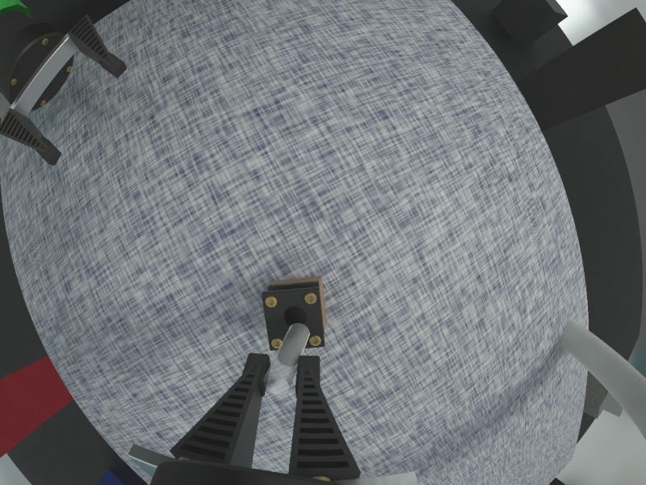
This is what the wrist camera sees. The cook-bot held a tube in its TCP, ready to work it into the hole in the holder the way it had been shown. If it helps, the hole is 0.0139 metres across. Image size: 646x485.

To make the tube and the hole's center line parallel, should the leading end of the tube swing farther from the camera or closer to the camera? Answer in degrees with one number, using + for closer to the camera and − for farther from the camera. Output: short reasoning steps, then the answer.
Leading end at (299,331)
30 mm back along its center line: (285,364)
If it were straight, that would be at (295,353)
The difference has a component of 14.2 px farther from the camera
At about 1.87 px/mm, that's 14.2 / 1.87 = 7.6 mm
Its rear end leans asin(7.6 / 30) = 15° that way, so its leading end points closer to the camera
Answer: -15

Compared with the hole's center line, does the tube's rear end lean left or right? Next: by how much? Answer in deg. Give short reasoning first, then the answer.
Leading end at (299,331)
30 mm back along its center line: (285,364)
If it were straight, that would be at (295,353)
The difference has a component of 8.1 px left
At about 2.17 px/mm, that's 8.1 / 2.17 = 3.7 mm
Its rear end leans asin(3.7 / 30) = 7° that way, so its leading end points right
Answer: left, 7°

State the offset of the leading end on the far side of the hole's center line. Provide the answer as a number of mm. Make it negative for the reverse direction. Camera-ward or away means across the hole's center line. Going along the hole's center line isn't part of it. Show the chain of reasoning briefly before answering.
Leading end at (299,331), hole at (294,317)
Gap along the axis ≈ 10.7 mm
Pushed straight in, it lands at (300,325)
Its miss has a component of 6.6 px farther from the camera
Scale that way ≈ 1.55 px/mm
Offset = 6.6 / 1.55 = 4.3 mm
Answer: 4.3
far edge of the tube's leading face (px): (298,338)
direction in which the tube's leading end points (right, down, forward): [0.16, -0.21, 0.97]
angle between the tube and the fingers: 10°
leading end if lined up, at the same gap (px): (293,322)
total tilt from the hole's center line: 16°
